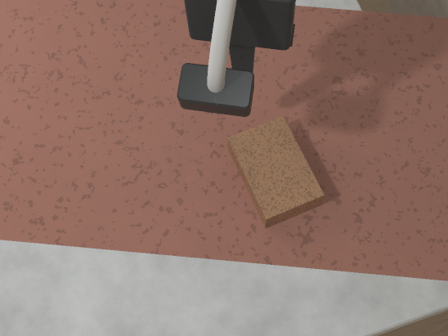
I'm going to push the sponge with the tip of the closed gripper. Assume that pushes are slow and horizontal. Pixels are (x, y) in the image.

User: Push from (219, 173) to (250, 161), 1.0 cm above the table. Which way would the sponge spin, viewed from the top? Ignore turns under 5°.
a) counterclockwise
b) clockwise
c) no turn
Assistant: b
